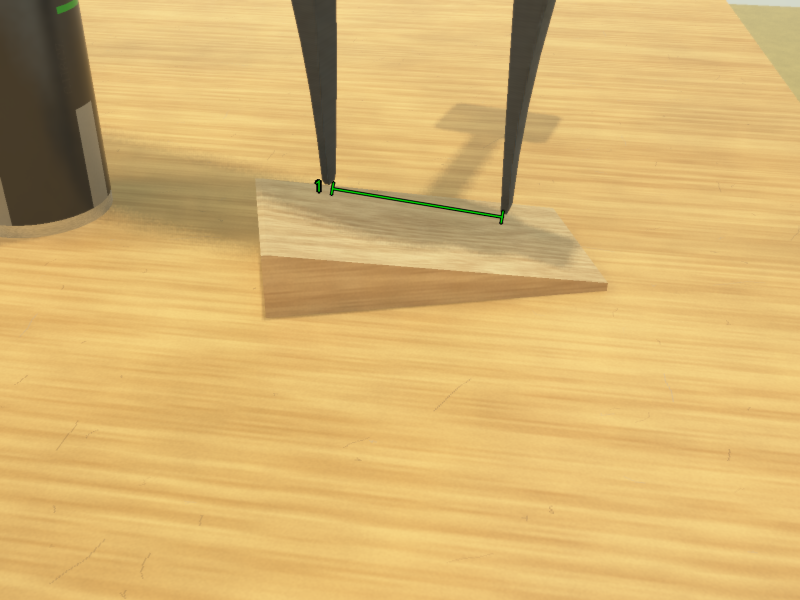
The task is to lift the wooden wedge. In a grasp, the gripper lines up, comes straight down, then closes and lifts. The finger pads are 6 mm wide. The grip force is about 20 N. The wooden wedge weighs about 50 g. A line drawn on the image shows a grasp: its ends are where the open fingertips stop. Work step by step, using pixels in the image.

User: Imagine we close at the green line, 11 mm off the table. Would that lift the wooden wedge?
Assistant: Open fingertips: [332, 188] and [502, 217]
Way in: clear.
The fingers overlap it by 4 mm from their tips.
They meet a corner or a slope.
That's too steep for friction to hold.
Answer: No
